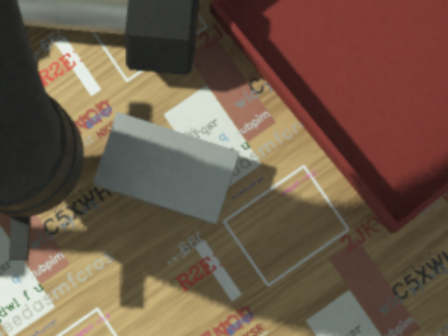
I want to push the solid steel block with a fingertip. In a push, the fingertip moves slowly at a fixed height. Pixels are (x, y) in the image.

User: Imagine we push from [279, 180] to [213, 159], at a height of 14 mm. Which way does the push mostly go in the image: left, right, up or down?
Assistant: left

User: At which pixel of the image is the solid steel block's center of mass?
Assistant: [167, 169]

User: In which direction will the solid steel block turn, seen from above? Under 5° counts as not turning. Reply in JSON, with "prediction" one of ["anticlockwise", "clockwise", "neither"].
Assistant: {"prediction": "anticlockwise"}
